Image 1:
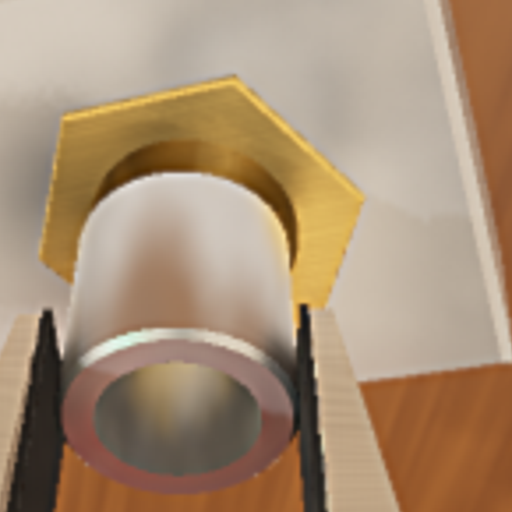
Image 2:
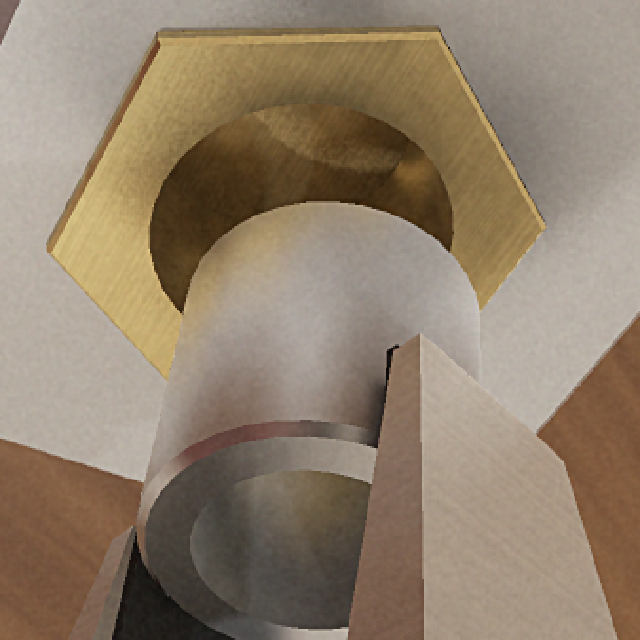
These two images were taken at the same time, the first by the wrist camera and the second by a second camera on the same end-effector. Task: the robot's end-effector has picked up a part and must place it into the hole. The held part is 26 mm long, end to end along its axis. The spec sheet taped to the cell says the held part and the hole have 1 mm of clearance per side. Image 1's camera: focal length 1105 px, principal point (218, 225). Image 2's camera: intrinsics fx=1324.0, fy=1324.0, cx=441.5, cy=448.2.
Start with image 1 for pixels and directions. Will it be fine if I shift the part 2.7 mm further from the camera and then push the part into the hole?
No. Swing the part's back end 9 deg to the left and 4 deg nearer to the camera, pivoting on its leading end. Then make that move, and guide it straight in.
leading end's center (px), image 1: (183, 256)
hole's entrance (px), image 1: (194, 232)
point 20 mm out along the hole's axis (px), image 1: (165, 329)
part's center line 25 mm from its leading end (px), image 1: (177, 417)
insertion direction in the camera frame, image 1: [0.14, -0.54, 0.83]
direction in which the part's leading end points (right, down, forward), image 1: [0.00, -0.63, 0.78]
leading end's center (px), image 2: (333, 325)
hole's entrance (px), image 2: (304, 241)
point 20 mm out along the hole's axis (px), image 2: (328, 388)
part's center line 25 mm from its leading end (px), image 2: (311, 549)
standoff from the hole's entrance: 9.4 mm
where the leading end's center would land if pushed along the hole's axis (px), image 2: (322, 260)
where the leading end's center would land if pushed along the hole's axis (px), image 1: (196, 214)
